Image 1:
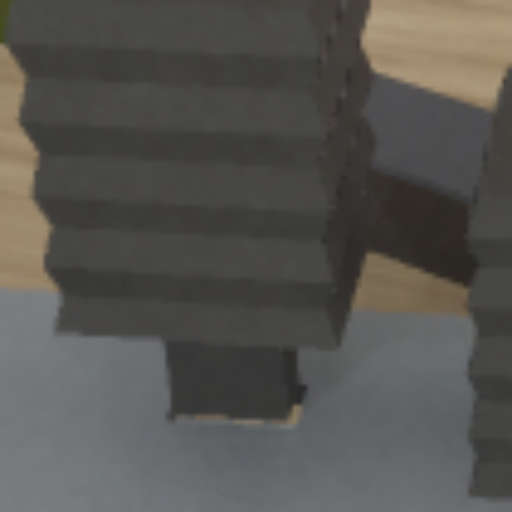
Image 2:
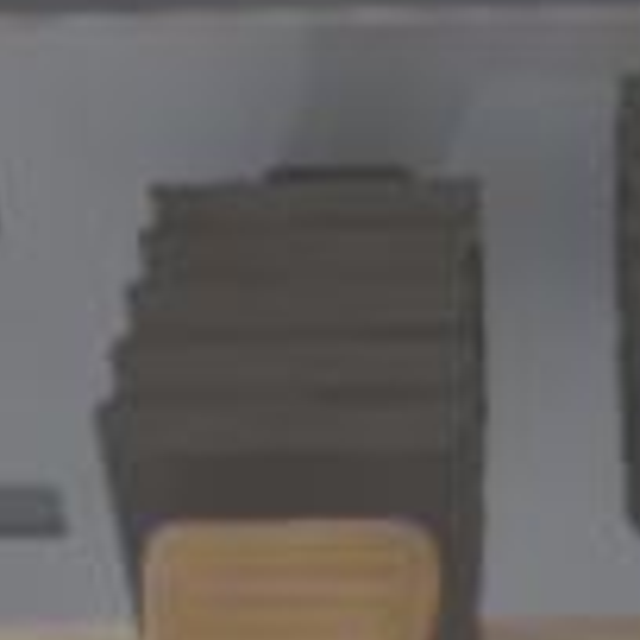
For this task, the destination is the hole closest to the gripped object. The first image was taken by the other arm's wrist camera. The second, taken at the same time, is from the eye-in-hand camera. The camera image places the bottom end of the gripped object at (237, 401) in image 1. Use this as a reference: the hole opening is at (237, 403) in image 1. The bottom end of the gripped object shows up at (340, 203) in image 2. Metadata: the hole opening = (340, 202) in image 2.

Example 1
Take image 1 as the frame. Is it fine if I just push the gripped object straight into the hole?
Yes. It's lined up and straight, so guide it straight in.
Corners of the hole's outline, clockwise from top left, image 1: (181, 378), (307, 386), (294, 428), (165, 420)
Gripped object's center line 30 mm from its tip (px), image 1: (207, 108)
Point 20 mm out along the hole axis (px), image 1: (217, 215)
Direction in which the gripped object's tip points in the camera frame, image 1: [0.01, 0.71, 0.70]
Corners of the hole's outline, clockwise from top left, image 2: (264, 169), (410, 167), (415, 235), (272, 237)
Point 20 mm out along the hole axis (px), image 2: (322, 349)
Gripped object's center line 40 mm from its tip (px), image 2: (299, 530)
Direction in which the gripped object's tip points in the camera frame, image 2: [0.00, -0.66, 0.75]
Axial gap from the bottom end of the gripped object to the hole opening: 0.2 mm
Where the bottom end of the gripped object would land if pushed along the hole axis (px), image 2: (340, 202)
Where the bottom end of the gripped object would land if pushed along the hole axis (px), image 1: (237, 403)
